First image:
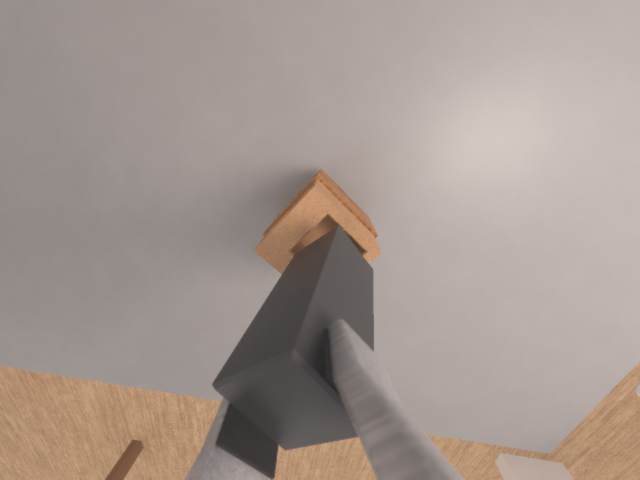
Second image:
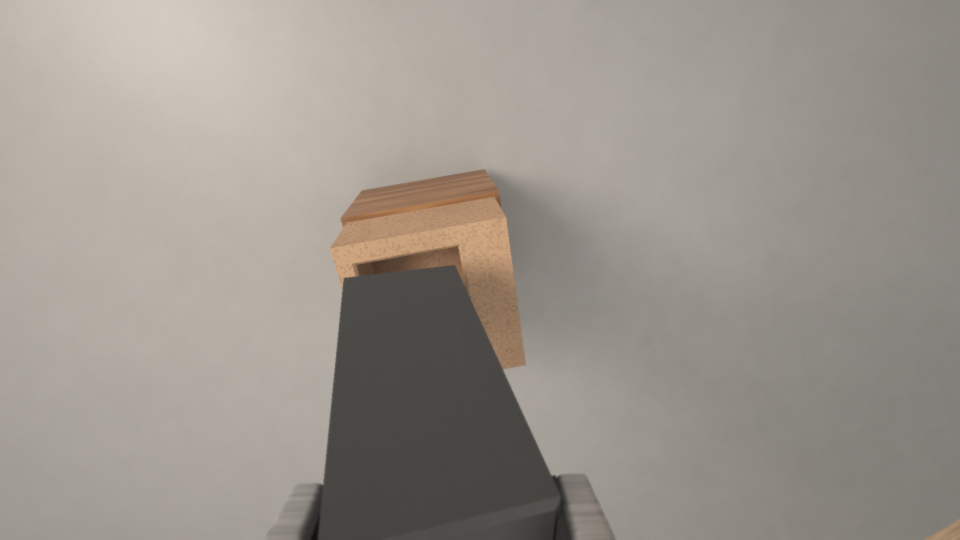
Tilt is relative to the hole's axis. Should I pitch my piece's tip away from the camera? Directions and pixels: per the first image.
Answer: Yes.
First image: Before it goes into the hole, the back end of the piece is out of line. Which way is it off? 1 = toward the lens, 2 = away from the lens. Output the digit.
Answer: 2
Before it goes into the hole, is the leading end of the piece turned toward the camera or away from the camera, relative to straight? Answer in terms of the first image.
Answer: toward
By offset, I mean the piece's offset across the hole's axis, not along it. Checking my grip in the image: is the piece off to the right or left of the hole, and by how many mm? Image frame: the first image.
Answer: Right, 3.9 mm
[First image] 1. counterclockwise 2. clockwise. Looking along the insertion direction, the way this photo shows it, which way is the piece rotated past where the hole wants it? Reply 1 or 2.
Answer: 2
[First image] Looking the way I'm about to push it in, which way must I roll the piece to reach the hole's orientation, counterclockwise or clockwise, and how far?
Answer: Counterclockwise, 7°.
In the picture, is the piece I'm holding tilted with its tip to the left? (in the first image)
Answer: No
